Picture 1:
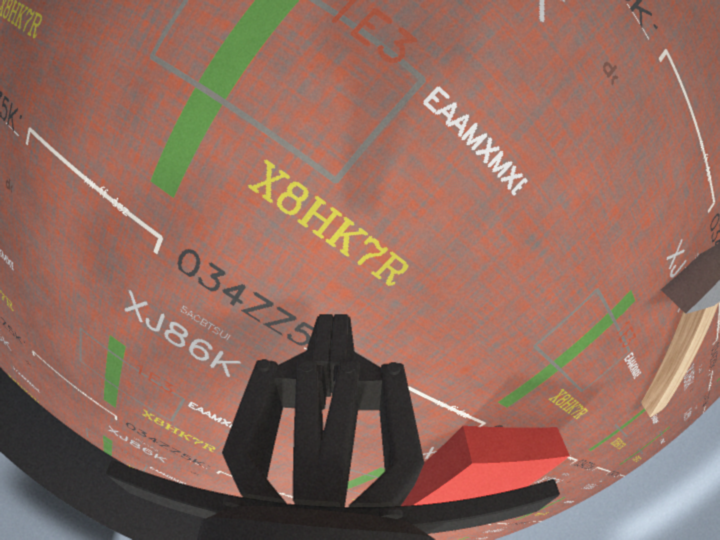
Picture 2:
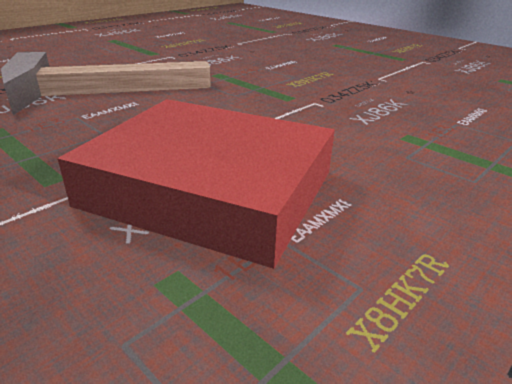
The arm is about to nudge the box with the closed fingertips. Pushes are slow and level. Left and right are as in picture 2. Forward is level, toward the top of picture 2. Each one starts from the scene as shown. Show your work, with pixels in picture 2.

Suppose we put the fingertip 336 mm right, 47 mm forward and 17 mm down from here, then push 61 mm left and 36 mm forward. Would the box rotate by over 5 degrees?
Center of mass: [209, 166]
Path: [380, 232] to [273, 197]
Looking along the push, its line passes 1 mm left of the center of mass.
That leaves almost no lever to turn it.
Answer: No

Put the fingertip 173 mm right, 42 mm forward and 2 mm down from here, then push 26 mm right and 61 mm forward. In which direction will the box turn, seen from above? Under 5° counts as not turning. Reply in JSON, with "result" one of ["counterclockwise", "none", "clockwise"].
Center of mass: [209, 166]
Path: [91, 209] to [160, 159]
Looking along the push, its line passes 27 mm left of the center of mass.
Pushing on the left turns it clockwise.
Answer: {"result": "clockwise"}

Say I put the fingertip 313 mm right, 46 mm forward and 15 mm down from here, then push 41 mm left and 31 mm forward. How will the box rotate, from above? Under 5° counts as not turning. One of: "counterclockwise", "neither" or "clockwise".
Center of mass: [209, 166]
Path: [340, 229] to [269, 198]
Looking along the push, its line passes 1 mm left of the center of mass.
That leaves almost no lever to turn it.
Answer: neither
